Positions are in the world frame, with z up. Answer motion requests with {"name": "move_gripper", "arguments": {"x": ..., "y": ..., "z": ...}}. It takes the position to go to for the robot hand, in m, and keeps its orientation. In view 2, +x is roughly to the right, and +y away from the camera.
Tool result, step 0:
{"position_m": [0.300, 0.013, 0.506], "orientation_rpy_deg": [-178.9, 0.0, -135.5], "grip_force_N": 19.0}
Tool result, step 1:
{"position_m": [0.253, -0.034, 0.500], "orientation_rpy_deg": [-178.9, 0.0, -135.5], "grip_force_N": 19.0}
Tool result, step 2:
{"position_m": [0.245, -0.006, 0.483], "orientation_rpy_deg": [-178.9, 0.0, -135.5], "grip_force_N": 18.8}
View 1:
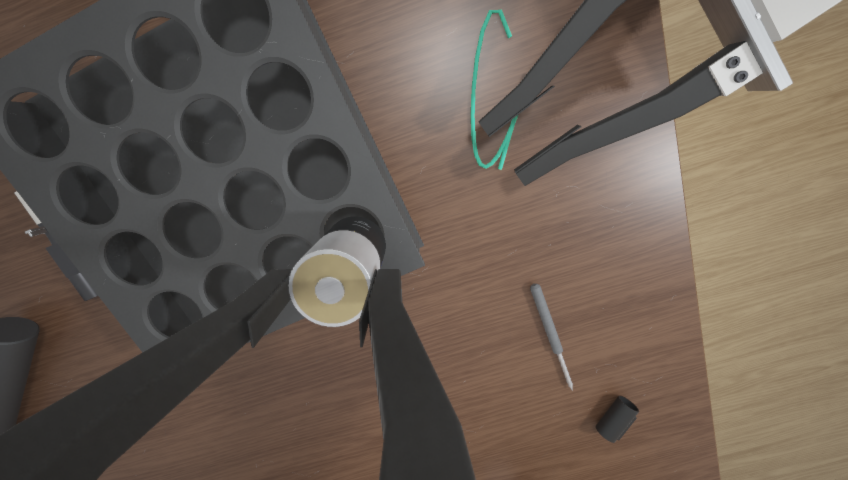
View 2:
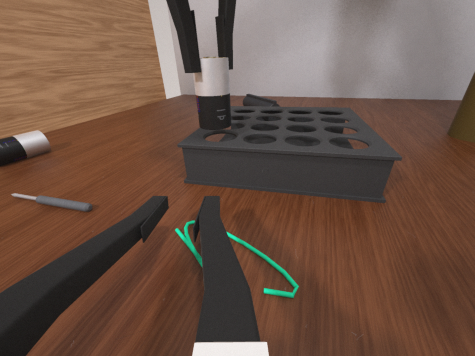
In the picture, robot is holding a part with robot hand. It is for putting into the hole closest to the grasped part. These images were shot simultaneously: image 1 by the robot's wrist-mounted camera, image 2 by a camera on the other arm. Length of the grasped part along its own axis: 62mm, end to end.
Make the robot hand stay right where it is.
{"name": "move_gripper", "arguments": {"x": 0.245, "y": -0.006, "z": 0.483}}
